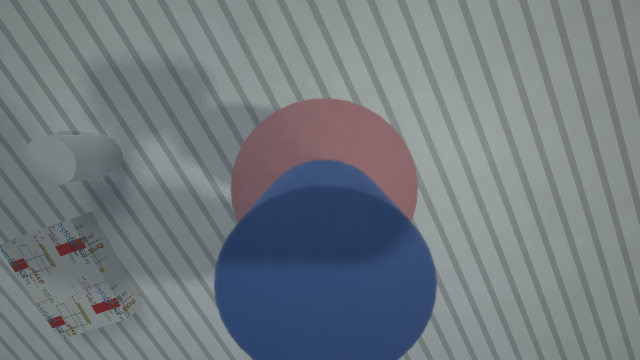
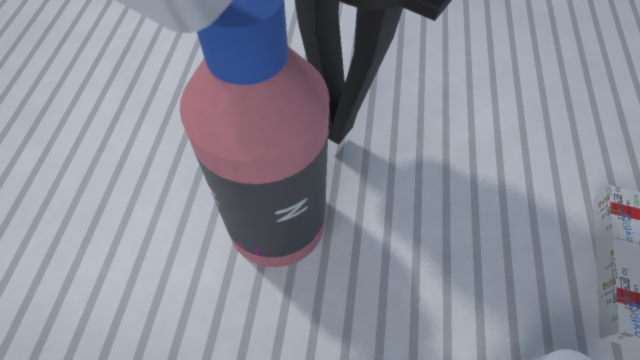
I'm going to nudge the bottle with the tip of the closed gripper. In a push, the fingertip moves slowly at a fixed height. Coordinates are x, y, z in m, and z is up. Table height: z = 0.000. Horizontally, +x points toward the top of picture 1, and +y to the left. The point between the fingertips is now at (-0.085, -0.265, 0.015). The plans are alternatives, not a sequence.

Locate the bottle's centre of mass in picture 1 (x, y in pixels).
(323, 171)

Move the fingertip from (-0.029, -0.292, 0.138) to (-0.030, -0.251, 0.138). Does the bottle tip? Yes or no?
Yes

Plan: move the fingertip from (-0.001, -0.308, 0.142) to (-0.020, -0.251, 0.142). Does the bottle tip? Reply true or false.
true
